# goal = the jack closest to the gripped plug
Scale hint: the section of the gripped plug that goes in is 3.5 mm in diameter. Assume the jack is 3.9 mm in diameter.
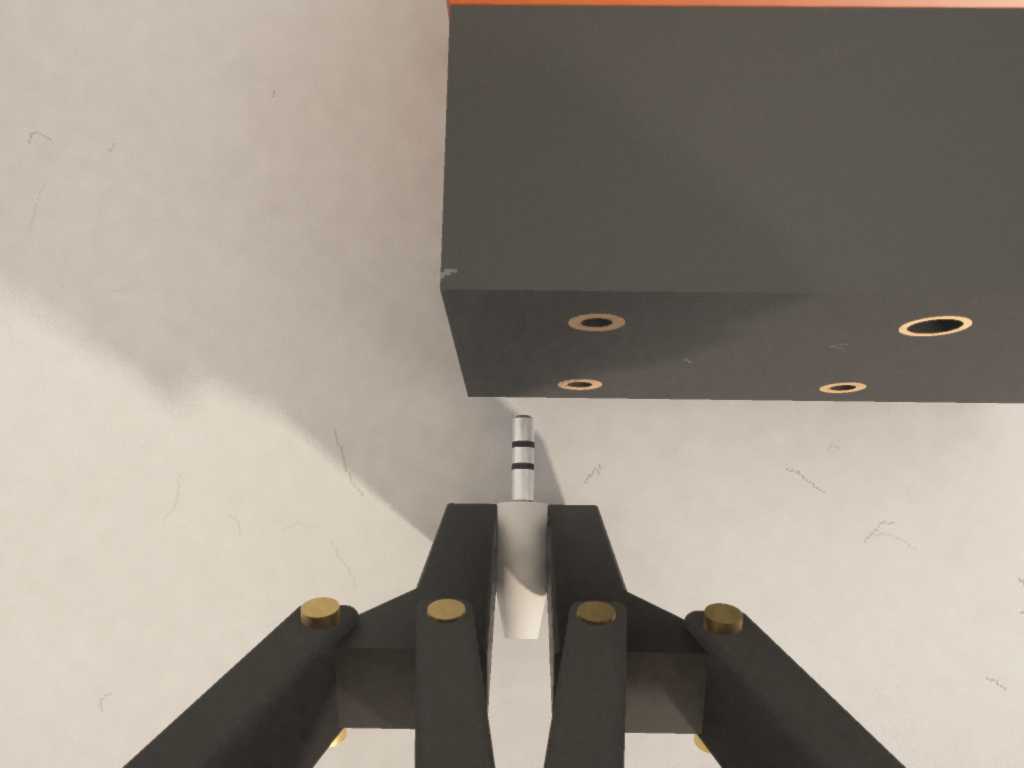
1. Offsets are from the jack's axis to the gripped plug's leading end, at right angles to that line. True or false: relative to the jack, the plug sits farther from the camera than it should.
True
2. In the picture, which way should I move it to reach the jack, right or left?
right
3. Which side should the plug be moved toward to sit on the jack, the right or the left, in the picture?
right
